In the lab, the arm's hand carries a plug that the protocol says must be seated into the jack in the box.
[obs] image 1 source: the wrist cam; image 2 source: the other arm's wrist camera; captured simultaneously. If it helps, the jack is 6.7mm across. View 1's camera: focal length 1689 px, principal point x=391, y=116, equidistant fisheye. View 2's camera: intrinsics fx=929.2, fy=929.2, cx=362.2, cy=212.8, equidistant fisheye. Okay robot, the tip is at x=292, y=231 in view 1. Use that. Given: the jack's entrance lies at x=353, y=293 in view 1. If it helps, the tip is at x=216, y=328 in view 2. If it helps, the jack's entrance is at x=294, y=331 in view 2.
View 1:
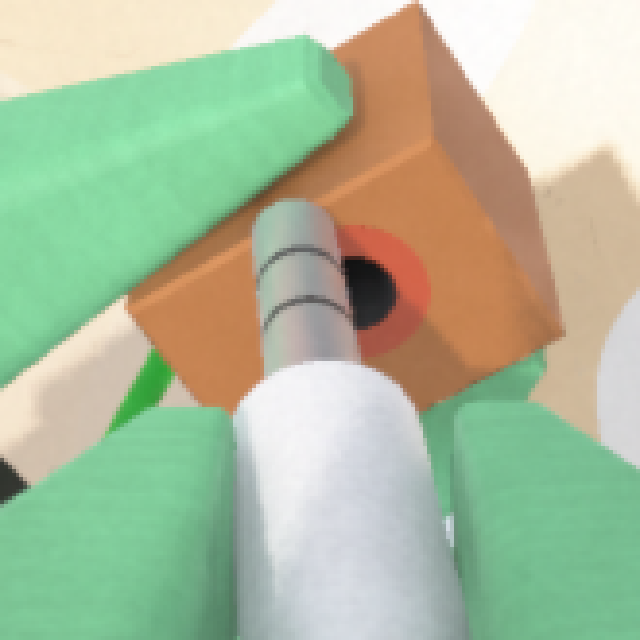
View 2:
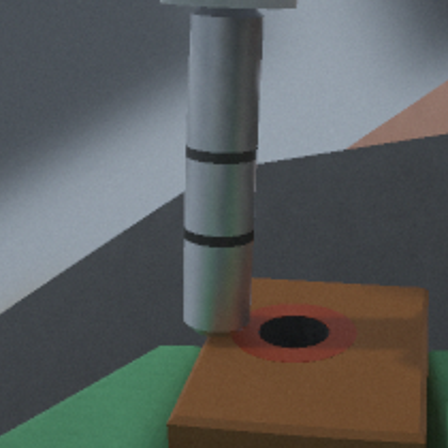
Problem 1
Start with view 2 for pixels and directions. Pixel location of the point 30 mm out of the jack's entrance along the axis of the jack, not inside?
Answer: x=296, y=10
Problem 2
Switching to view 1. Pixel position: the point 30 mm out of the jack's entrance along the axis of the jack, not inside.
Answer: x=355, y=523
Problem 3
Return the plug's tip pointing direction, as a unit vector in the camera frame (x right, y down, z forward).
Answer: [-0.12, -0.37, 0.92]
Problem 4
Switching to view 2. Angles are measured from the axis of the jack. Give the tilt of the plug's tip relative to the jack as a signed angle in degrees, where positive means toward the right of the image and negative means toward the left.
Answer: -3°
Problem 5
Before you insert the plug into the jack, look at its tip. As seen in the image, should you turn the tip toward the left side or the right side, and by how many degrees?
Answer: The right side, 3 degrees
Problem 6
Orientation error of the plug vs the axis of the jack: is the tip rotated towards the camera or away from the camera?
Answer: Towards
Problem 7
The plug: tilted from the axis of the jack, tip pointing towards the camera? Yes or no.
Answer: Yes
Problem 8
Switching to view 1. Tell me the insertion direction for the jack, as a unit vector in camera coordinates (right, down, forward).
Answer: [-0.02, -0.39, 0.92]
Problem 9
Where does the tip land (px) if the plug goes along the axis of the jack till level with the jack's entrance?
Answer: x=292, y=229
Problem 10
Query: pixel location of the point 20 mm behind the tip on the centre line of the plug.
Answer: x=311, y=362
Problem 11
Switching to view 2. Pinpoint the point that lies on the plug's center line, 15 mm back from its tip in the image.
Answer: x=220, y=172
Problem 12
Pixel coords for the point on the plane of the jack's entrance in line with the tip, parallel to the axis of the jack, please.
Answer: x=216, y=331
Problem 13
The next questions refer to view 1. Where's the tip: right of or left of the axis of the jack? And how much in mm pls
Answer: Left, 5 mm
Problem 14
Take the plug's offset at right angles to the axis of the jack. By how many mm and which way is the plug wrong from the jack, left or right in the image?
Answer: 5 mm left
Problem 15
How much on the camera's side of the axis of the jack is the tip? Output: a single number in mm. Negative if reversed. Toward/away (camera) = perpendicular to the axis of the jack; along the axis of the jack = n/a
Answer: +5
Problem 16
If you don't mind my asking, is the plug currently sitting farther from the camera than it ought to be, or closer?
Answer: closer
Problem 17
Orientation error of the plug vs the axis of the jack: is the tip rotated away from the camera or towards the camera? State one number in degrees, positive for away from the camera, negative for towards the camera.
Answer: +1
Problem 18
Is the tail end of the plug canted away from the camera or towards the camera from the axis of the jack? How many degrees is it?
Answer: Towards, 1°
